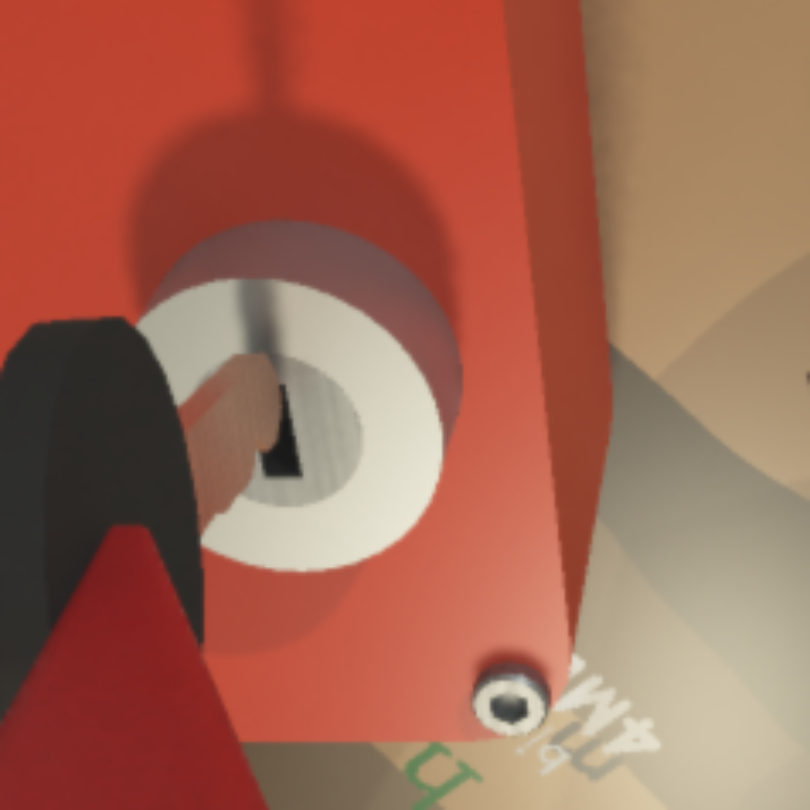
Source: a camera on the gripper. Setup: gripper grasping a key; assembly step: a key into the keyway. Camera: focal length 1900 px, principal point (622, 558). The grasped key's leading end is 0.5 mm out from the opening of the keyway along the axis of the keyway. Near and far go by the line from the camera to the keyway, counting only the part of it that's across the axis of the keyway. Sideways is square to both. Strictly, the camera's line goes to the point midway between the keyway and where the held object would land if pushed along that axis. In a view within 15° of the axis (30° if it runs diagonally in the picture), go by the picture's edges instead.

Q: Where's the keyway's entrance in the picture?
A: (274, 431)
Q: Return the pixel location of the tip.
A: (265, 393)
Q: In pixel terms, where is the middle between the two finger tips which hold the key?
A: (98, 608)
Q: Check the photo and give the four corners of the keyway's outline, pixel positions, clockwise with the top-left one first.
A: (245, 385), (285, 384), (303, 477), (264, 478)
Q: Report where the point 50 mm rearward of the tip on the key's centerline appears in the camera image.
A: (42, 637)
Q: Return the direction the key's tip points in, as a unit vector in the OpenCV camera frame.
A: [0.03, -0.32, 0.95]
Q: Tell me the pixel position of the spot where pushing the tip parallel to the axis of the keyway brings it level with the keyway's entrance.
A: (266, 389)
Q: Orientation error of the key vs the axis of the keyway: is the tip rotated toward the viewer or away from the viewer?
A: Away
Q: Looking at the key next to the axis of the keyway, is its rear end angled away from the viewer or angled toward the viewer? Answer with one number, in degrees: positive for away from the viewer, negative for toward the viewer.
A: -15
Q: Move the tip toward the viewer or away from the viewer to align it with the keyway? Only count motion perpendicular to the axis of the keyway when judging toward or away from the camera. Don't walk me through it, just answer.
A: Away
